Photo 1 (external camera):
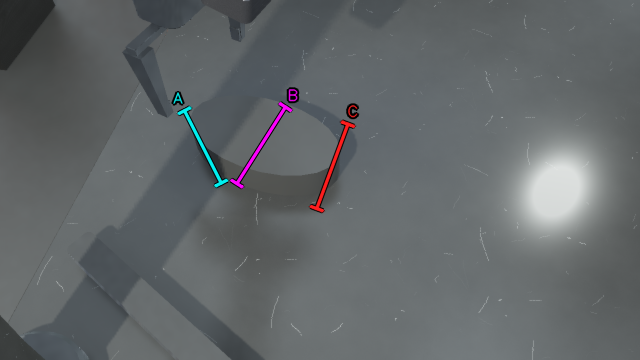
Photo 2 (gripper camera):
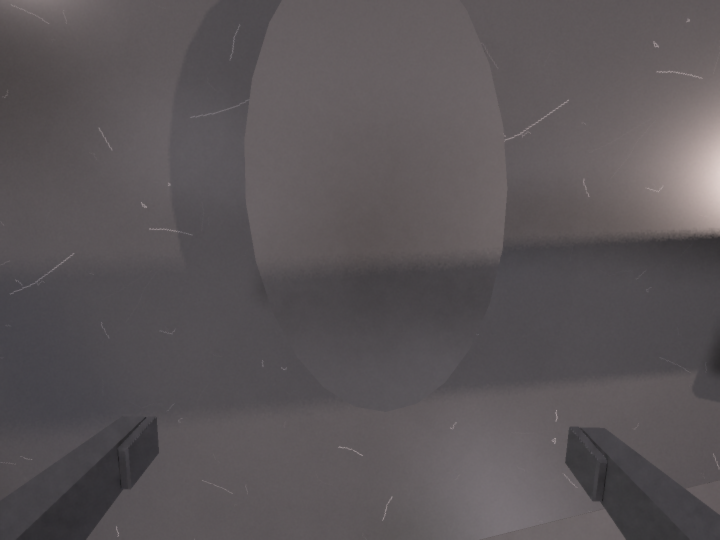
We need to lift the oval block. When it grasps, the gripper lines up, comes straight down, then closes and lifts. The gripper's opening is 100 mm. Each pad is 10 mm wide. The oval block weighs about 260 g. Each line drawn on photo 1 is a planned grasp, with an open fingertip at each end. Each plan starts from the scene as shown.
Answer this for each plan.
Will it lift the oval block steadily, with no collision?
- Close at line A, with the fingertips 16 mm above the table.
No
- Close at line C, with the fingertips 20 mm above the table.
No
